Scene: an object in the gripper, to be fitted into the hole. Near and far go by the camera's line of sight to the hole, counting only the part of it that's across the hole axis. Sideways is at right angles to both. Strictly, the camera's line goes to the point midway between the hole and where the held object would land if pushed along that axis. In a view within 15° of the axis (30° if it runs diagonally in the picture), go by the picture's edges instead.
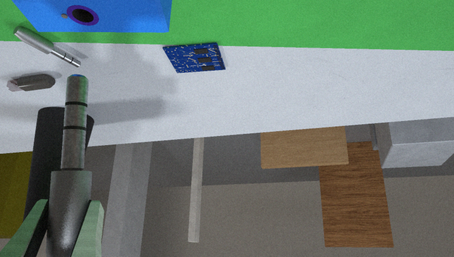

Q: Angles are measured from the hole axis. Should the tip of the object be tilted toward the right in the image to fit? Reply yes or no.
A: yes

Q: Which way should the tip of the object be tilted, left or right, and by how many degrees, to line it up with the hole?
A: Right, 7 degrees

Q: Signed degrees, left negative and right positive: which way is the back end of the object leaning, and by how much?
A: +7°

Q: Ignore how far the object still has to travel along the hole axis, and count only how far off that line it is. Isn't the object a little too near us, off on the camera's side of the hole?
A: No

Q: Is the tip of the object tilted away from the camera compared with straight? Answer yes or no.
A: no

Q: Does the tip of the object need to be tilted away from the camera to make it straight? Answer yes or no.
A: yes

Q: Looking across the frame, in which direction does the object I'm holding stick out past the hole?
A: To the right.

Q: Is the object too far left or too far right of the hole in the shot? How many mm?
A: Right, 2 mm

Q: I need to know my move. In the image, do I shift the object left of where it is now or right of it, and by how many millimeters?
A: Left of it, 2 mm
